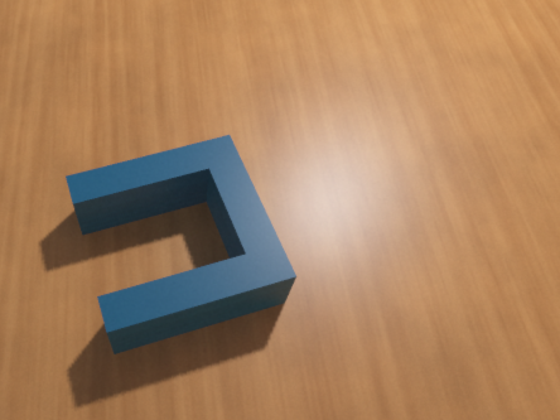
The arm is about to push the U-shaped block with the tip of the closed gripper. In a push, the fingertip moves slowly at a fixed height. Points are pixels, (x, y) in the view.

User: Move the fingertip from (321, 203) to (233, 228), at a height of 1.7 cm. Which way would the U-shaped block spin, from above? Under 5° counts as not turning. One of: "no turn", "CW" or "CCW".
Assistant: no turn
